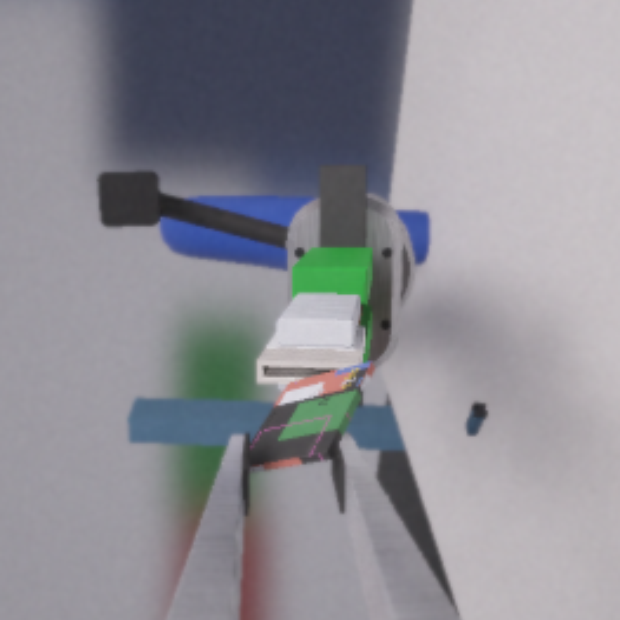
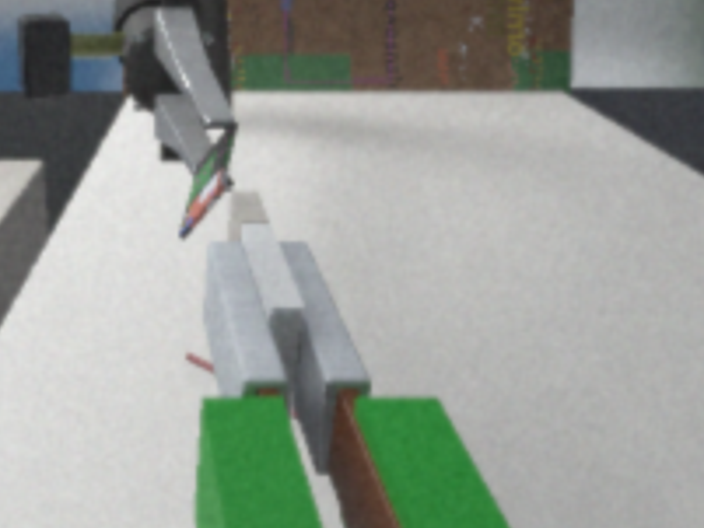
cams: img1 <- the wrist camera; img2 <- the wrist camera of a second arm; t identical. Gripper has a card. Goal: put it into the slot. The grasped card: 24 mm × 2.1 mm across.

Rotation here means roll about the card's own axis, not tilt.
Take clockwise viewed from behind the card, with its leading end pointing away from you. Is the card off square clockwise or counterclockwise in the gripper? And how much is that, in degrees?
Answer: 31.3° counterclockwise
